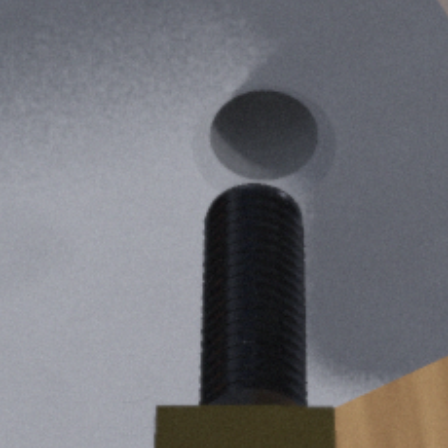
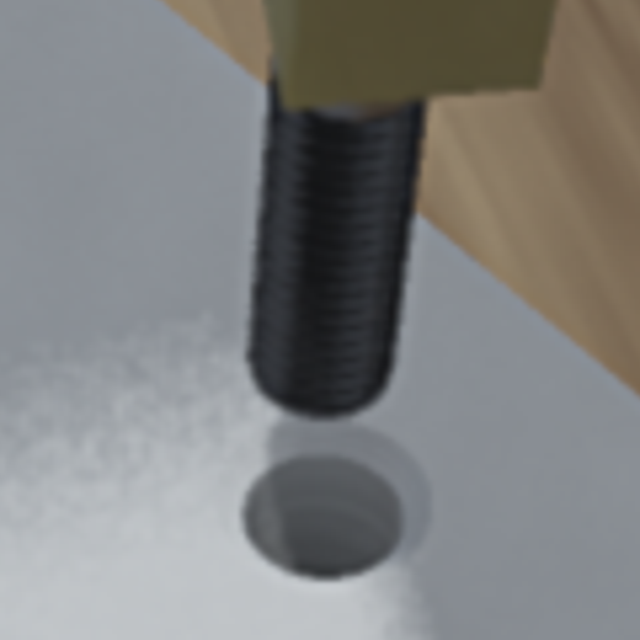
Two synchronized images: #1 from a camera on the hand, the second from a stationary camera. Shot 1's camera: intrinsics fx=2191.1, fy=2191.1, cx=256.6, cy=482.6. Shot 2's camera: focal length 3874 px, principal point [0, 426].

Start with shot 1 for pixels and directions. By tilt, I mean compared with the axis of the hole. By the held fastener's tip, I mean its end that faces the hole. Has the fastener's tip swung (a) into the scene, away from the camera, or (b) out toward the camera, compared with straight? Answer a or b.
b
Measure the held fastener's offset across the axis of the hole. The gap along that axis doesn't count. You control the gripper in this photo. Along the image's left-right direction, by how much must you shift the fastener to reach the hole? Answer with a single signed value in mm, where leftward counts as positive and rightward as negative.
-0.8 mm
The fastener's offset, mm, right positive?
-0.8 mm
